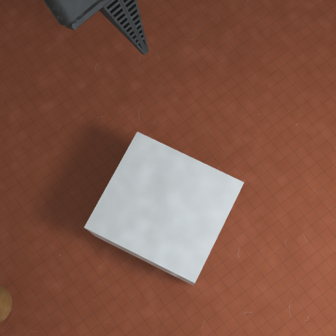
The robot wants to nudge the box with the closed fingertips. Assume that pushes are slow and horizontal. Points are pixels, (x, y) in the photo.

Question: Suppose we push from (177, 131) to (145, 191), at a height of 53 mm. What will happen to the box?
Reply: It slides, and turns counterclockwise by about 25° (seen from above).
